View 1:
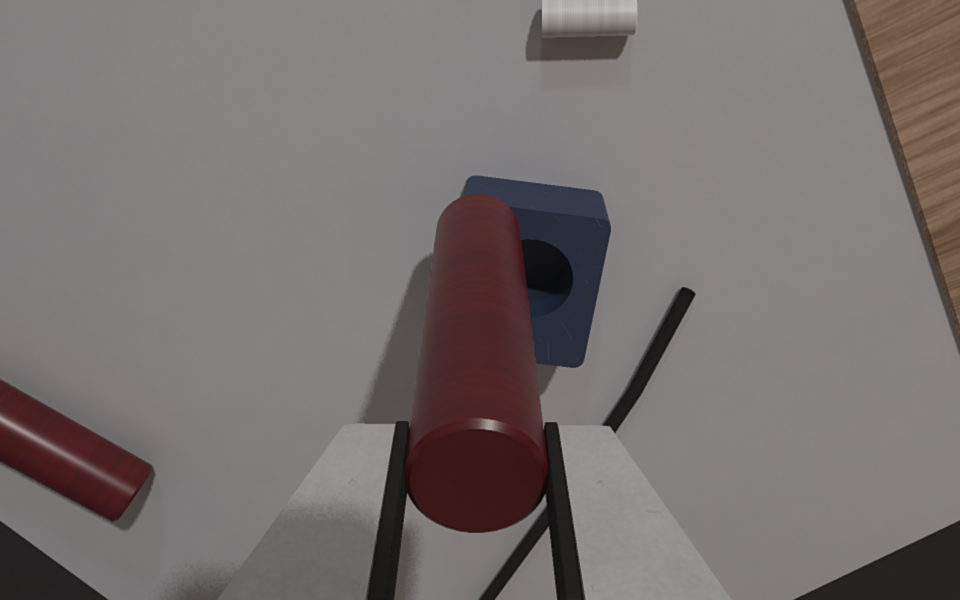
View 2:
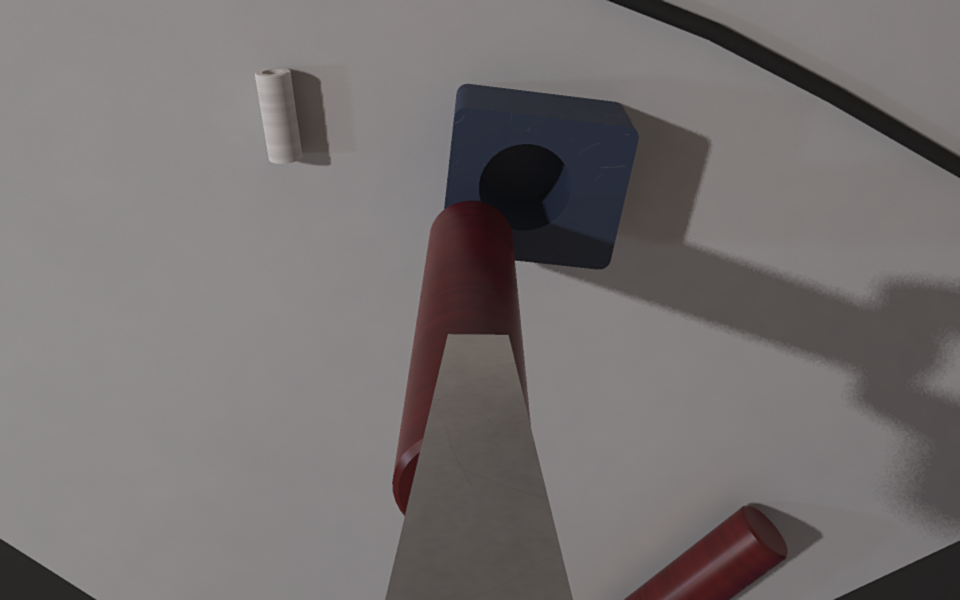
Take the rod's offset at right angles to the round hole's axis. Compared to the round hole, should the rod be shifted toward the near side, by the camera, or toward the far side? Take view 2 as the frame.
Toward the near side, 11.0 mm.

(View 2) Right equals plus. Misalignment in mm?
-12.3 mm

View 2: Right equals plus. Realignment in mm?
12.3 mm

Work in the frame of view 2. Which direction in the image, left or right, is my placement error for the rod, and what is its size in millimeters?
Left, 12.3 mm

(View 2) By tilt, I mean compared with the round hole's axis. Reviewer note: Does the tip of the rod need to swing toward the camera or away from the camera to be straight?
The tip needs to swing 3° toward the camera.

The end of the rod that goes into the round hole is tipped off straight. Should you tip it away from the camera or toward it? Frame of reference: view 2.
toward

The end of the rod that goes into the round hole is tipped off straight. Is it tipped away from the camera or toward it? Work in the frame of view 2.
away
